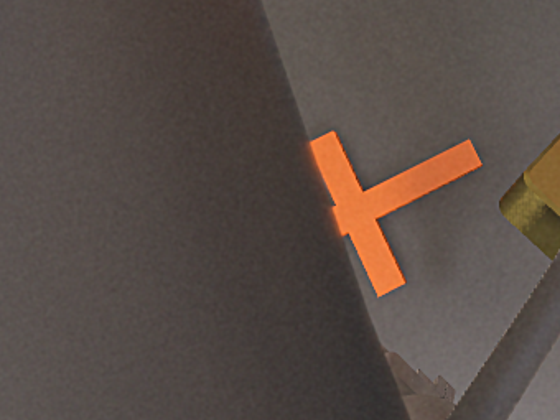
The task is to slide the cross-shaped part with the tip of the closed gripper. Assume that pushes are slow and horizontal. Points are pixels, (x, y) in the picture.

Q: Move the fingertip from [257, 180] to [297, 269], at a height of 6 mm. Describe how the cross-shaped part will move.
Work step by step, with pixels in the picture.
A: In the picture, it goes mostly down.
The center of mass is at [356, 212].
The push's line passes left of the center of mass.
Pushing down, left of the center of mass, turns it counterclockwise.
Answer: It slides, and turns counterclockwise by about 20° (seen from above).
